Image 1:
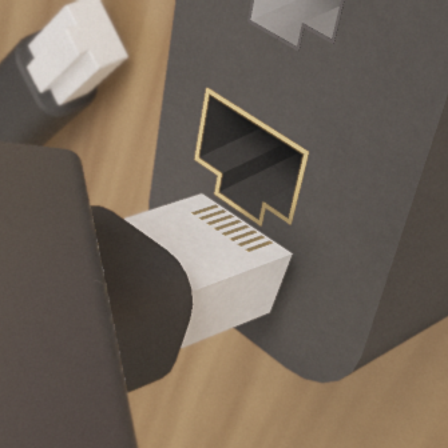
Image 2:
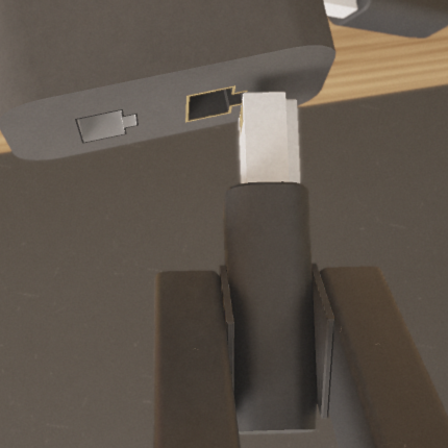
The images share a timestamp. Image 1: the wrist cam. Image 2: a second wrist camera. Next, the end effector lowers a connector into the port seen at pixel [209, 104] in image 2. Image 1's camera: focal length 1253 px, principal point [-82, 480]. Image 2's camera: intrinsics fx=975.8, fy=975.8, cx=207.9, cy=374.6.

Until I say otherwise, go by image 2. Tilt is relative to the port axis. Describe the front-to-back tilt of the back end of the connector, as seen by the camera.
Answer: Leaning toward the camera

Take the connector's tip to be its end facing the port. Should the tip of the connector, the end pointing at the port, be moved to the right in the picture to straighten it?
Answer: No

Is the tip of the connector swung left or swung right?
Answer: It's swung right.

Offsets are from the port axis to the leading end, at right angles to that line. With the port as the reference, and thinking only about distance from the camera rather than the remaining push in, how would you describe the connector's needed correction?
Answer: Further from the camera
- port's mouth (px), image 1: [248, 155]
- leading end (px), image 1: [237, 251]
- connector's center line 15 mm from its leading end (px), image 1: [126, 292]
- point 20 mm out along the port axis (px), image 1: [83, 235]
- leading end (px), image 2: [261, 105]
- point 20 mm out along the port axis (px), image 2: [235, 220]
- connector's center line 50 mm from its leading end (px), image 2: [272, 411]
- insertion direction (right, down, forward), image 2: [-0.22, -0.97, 0.05]
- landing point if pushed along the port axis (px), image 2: [257, 87]
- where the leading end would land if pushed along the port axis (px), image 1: [259, 240]
